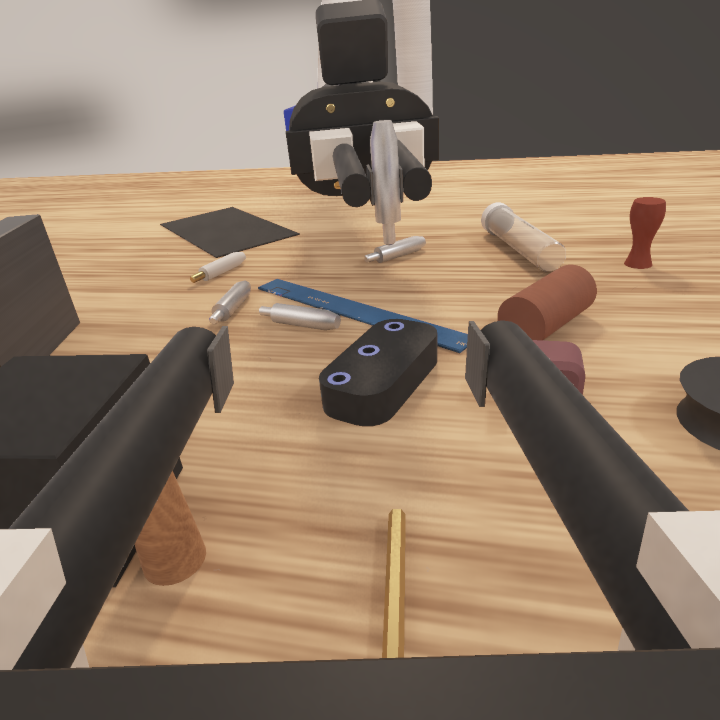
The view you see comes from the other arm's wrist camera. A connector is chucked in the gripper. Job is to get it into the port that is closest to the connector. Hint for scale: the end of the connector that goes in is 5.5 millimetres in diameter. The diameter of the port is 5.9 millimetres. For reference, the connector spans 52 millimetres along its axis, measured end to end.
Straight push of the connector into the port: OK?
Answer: Yes. It's lined up and straight, so slide it straight in.
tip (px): [389, 243]
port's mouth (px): [394, 326]
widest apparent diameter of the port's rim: 12 px
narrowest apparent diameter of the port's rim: 5 px
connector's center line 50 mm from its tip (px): [382, 126]
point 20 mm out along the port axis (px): [392, 288]
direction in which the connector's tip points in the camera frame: [0.08, 0.86, 0.50]
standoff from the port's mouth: 42.2 mm
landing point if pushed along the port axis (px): [394, 326]
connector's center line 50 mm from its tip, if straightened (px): [383, 126]
